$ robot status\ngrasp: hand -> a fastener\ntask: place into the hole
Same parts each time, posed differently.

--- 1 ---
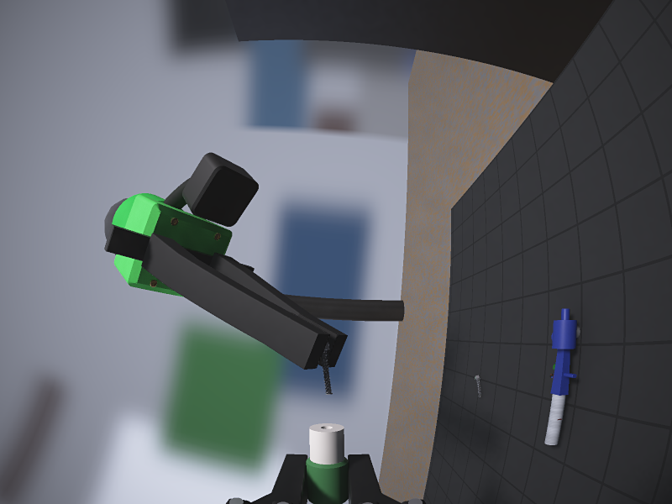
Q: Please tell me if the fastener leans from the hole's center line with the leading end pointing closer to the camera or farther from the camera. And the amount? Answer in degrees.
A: closer, 5.9 degrees
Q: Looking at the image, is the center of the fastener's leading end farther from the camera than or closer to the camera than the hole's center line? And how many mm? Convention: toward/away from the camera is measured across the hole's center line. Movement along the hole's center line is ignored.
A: closer, 0.1 mm
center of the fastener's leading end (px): x=329, y=394
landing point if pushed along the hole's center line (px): x=329, y=427

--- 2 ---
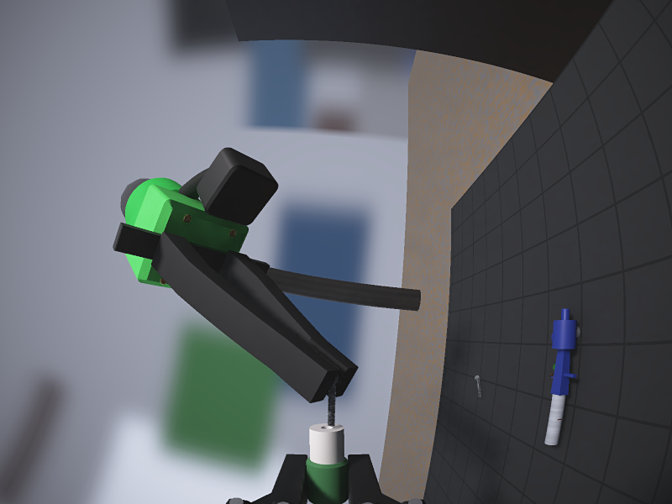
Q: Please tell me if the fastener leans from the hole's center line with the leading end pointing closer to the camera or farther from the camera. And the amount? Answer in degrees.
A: farther, 2.2 degrees
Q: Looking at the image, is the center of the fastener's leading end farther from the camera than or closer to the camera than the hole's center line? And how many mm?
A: closer, 1.1 mm
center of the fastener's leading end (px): x=331, y=425
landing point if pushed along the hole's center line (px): x=331, y=428

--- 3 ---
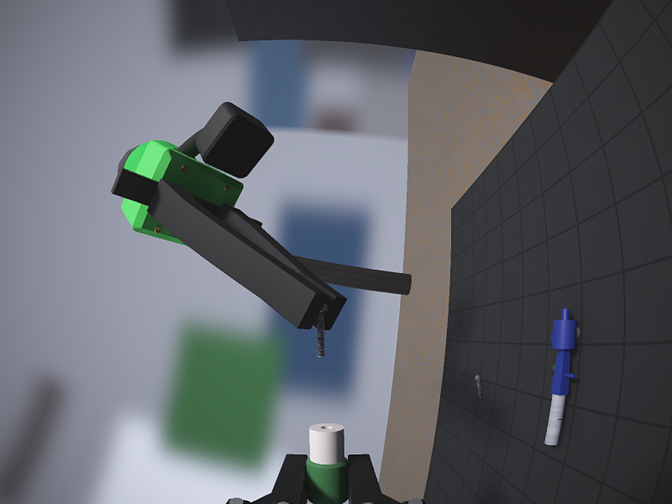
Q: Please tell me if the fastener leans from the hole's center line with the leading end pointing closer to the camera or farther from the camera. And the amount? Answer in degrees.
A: farther, 9.7 degrees
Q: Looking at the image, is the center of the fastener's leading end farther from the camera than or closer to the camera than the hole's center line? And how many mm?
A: closer, 1.2 mm
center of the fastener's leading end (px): x=321, y=356
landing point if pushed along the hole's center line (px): x=322, y=428

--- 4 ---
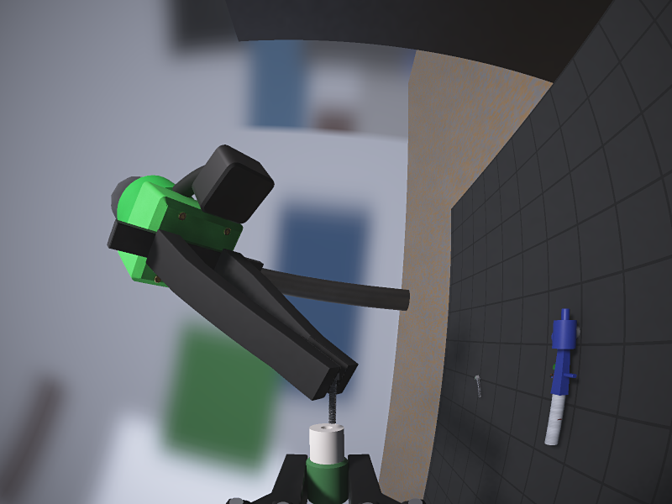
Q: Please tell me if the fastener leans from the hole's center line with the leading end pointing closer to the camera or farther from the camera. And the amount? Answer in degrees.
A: farther, 1.2 degrees
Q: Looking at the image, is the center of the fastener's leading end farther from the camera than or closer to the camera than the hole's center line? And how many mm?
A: closer, 1.3 mm
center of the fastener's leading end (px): x=332, y=423
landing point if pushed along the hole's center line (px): x=332, y=428

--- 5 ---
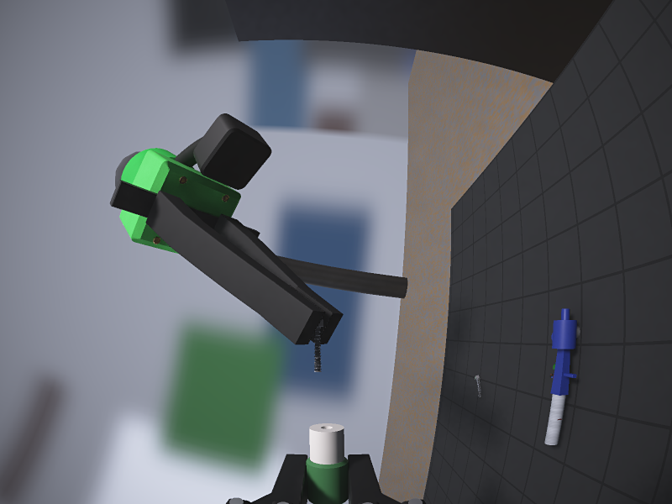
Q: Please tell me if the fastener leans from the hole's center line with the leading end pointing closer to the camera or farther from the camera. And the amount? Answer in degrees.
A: farther, 0.3 degrees
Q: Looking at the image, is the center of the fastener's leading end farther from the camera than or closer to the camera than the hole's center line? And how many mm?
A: farther, 0.3 mm
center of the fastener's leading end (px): x=317, y=371
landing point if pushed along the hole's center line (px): x=318, y=427

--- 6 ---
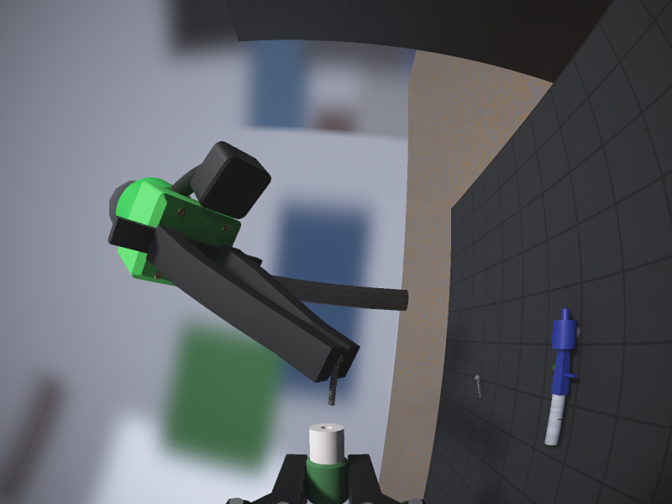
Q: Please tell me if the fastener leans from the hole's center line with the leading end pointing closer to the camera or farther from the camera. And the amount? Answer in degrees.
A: farther, 4.7 degrees
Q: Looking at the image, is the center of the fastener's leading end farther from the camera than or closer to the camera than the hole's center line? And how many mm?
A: closer, 0.4 mm
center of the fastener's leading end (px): x=330, y=404
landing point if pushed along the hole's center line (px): x=331, y=427

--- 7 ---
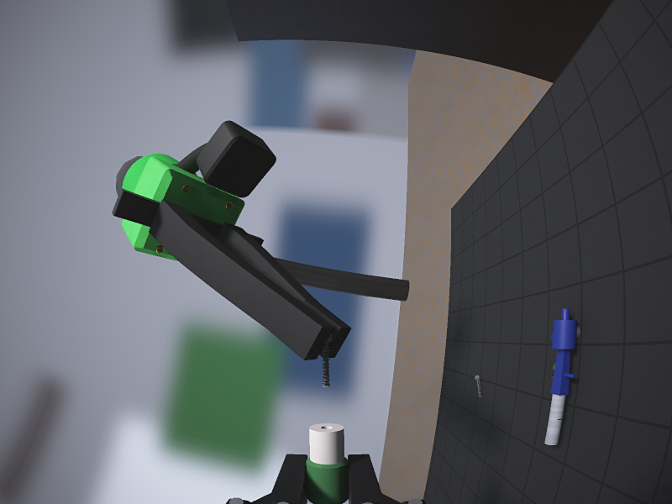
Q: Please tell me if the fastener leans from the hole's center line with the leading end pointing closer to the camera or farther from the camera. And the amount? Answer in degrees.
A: 0.0 degrees
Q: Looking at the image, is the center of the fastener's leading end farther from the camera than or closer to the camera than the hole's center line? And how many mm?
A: 0.0 mm
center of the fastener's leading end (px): x=326, y=386
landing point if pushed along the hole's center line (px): x=326, y=427
